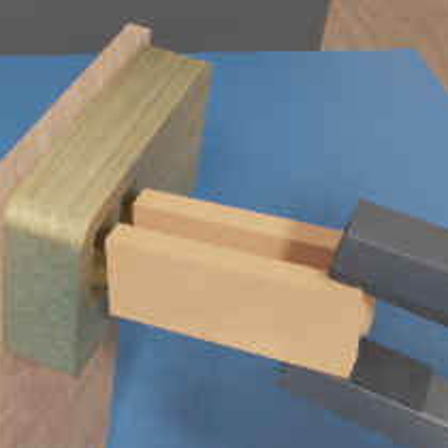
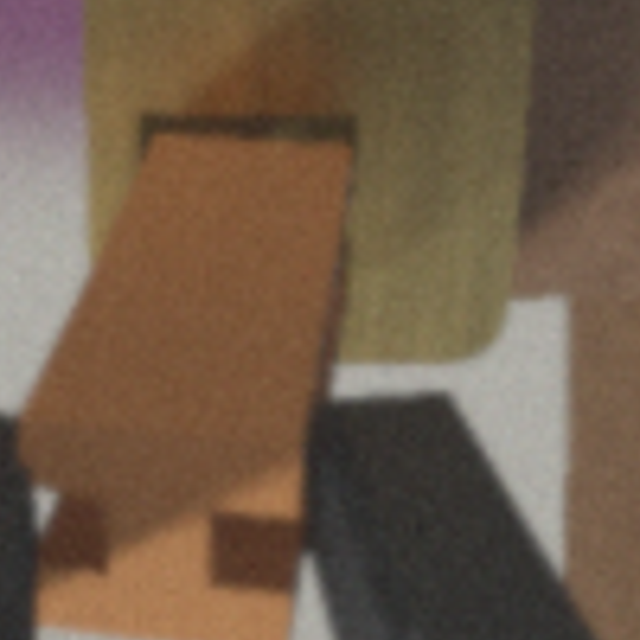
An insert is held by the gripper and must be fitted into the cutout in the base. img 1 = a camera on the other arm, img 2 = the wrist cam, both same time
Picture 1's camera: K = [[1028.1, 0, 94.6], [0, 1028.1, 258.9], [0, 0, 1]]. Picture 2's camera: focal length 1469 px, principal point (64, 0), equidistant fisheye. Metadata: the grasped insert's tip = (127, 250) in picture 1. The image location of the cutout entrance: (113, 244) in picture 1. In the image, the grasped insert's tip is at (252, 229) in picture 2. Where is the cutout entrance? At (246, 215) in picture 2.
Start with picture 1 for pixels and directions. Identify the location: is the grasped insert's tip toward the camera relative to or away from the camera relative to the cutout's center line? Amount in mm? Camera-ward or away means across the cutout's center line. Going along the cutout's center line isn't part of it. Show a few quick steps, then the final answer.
Picture 1: tip at (127, 250), cutout at (113, 244)
Picture 2: tip at (252, 229), cutout at (246, 215)
Let g be the gap along the axis, d the offset away from picture 1's camera, and s the offset downward in picture 1
s ≈ 0.4 mm
In picture 1 it looks 3.2 mm out along the axis: 0.97 g + 0.26 d = 3.2
In picture 2 it looks 1.3 mm out along the axis: 0.41 g - 0.66 d + 0.62 s = 1.3
Solving: g = 3.2 mm, d = 0.4 mm
So: Away, 0.4 mm

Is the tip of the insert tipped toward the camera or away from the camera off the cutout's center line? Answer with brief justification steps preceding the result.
If it were straight, the insert would be seen about 76° from end-on
It's seen about 69° from end-on
Its back end leans 76 - 69 = 7° toward the camera, so its tip points away from the camera
So: Away

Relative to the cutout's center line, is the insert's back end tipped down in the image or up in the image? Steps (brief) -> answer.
Tip at (127, 250)
30 mm back along its center line: (268, 285)
If it were straight, that would be at (268, 297)
The difference has a component of 12.1 px up in the image
At about 5.13 px/mm, that's 12.1 / 5.13 = 2.4 mm
Its back end leans asin(2.4 / 30) = 5° that way, so its tip points down in the image
So: Up
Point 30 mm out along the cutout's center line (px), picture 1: (252, 290)
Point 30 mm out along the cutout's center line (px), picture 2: (246, 368)
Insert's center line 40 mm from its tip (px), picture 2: (180, 469)
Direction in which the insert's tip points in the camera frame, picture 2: [0.24, -0.30, 0.92]
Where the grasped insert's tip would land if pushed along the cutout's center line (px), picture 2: (251, 215)
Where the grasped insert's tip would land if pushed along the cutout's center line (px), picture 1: (113, 246)

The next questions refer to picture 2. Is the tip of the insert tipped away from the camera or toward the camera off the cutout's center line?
Toward

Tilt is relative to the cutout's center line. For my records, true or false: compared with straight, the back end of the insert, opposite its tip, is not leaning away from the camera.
False

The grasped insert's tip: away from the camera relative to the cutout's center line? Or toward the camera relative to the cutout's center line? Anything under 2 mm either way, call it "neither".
neither
